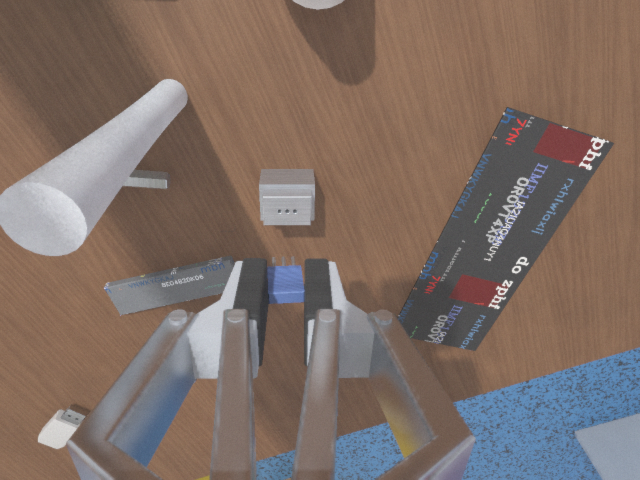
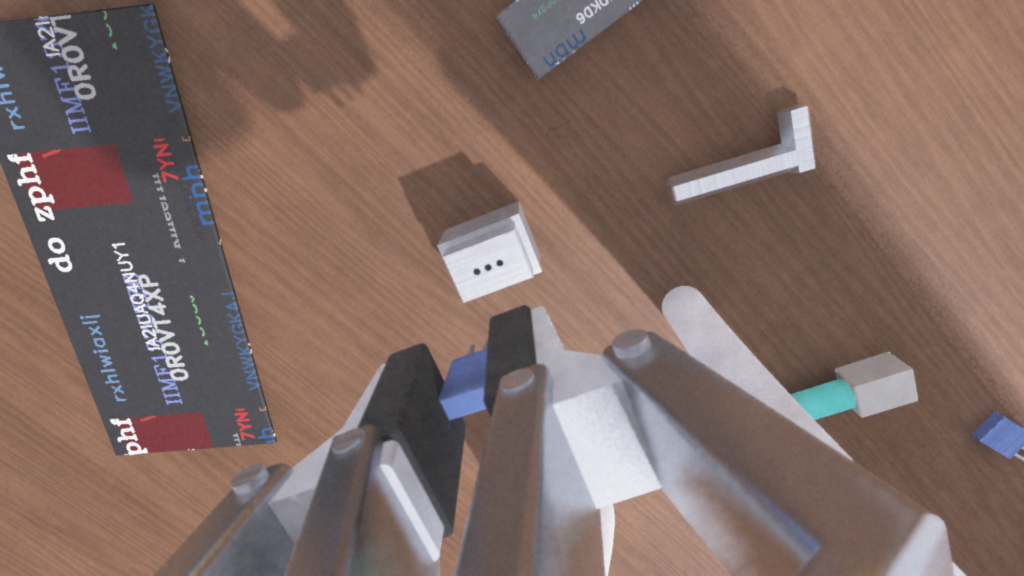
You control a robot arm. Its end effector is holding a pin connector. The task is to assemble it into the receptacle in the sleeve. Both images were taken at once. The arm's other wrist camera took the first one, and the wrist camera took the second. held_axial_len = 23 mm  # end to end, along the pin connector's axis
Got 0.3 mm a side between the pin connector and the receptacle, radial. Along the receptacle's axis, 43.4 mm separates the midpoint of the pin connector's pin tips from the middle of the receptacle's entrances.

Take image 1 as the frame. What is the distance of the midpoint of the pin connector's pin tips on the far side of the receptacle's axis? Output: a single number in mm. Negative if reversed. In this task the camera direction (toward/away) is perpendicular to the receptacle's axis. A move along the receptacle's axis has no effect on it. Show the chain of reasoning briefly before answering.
Image 1: leading end at (283, 258), receptacle at (287, 211)
Image 2: leading end at (487, 342), receptacle at (488, 267)
Let g be the gap along the axis, d the offset away from image 1's camera, and s the offset to the right in image 1
s ≈ -1.2 mm
In image 1 it looks 16.9 mm out along the axis: 0.46 g + 0.89 d + 0.01 s = 16.9
In image 2 it looks 15.4 mm out along the axis: 0.31 g - 0.82 d + 0.48 s = 15.4
Solving: g = 43.0 mm, d = -3.2 mm
Answer: -3.2
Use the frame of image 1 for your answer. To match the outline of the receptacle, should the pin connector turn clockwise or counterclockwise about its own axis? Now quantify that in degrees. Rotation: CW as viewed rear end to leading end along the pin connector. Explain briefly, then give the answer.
Across its leading end, its midline runs from (271, 258) to (294, 257)
Matched to the receptacle, that would run from (271, 258) to (294, 257)
So it's rolled about 0°
Answer: 0 deg
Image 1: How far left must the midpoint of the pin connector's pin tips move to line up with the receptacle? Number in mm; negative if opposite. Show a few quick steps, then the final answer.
Leading end at (283, 258), receptacle at (287, 211)
Gap along the axis ≈ 43.4 mm
Pushed straight in, it lands at (284, 205)
Its miss has a component of 2.7 px left
Scale that way ≈ 2.22 px/mm
Offset = 2.7 / 2.22 = 1.2 mm
Answer: -1.2
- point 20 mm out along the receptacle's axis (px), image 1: (286, 233)
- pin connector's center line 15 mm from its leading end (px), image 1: (285, 282)
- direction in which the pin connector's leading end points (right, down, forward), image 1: [-0.11, -0.52, 0.85]
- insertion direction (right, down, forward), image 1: [-0.06, -0.51, 0.86]
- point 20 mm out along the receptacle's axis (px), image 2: (483, 292)
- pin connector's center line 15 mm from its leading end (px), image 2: (479, 377)
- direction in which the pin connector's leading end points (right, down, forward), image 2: [0.07, -0.35, 0.93]
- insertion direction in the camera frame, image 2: [0.01, -0.33, 0.94]
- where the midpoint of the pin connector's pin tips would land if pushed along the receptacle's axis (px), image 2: (496, 276)
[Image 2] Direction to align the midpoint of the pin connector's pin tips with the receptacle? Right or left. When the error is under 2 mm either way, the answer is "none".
left
